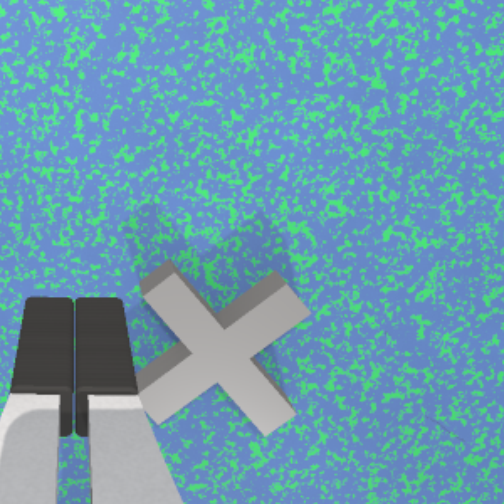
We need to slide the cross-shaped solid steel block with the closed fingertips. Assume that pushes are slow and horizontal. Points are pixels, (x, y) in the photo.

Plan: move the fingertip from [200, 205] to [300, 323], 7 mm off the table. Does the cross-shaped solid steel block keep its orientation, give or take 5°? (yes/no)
no
